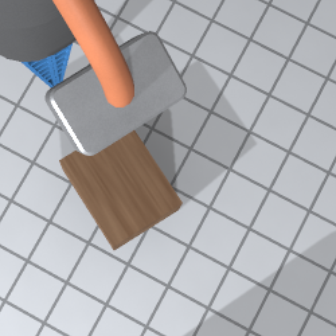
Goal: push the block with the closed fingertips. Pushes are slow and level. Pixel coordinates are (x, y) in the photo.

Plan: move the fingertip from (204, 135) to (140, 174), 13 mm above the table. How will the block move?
It slides along with almost no turn.
